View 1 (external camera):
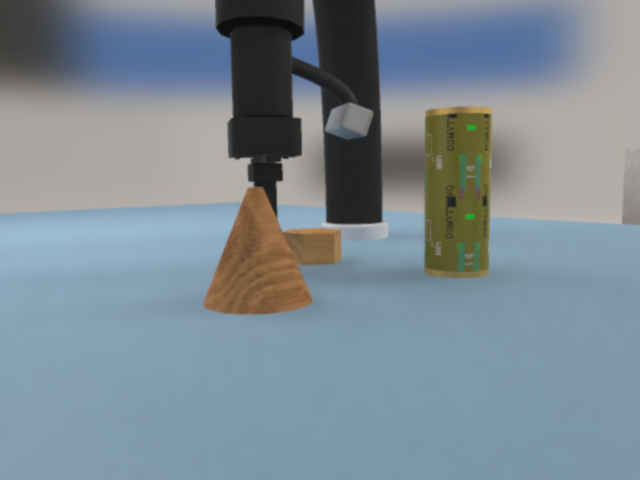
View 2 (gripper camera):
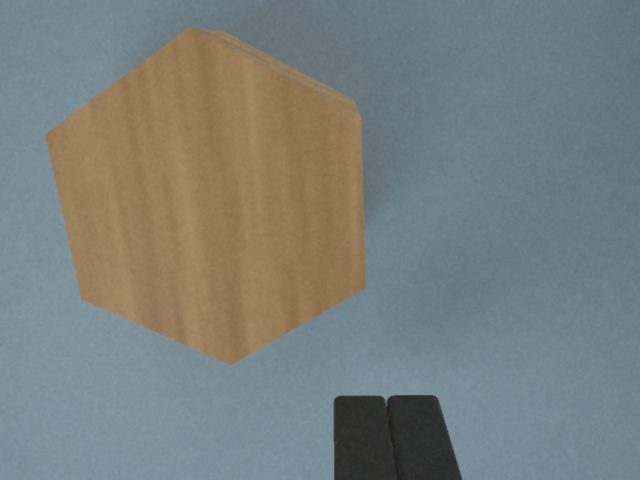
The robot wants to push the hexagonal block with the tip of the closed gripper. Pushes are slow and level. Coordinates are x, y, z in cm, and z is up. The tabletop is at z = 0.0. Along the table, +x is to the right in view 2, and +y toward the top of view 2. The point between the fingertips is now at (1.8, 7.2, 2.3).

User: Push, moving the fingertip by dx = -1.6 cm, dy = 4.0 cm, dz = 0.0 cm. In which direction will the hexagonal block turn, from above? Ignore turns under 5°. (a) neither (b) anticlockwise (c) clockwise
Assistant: b
